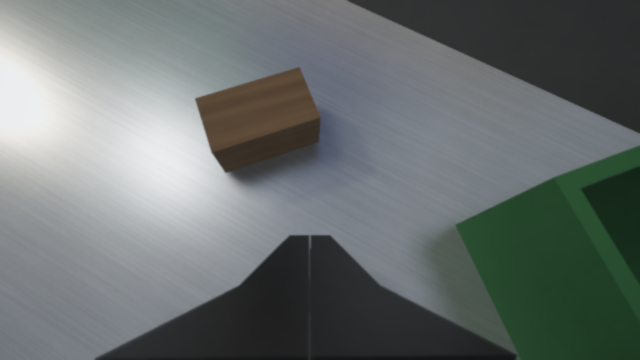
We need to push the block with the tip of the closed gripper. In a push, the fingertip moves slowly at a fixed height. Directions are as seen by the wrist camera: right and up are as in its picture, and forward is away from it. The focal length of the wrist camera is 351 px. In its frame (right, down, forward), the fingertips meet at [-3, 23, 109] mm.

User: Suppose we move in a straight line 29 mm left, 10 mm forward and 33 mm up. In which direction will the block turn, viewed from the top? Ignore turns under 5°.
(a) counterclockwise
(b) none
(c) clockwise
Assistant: c
